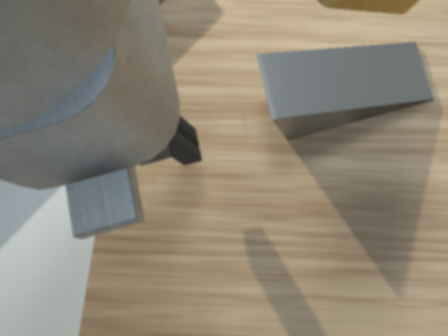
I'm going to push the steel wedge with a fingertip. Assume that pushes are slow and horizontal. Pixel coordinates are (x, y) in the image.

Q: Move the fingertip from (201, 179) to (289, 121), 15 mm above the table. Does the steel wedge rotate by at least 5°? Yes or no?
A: No
